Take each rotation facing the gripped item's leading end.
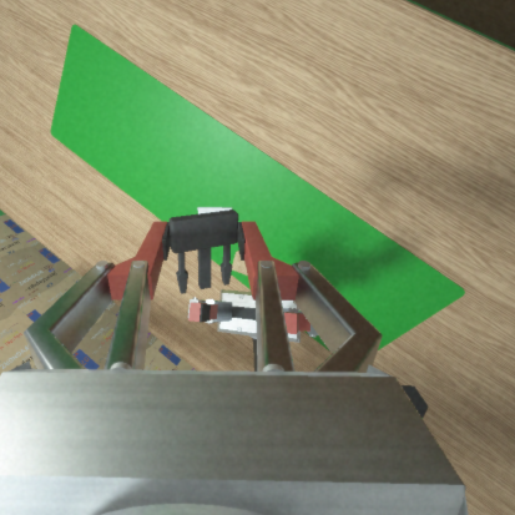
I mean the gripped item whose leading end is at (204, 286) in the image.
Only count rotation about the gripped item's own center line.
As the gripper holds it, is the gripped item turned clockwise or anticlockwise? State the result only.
clockwise

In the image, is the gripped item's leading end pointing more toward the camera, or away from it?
away

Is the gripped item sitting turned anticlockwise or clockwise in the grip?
clockwise
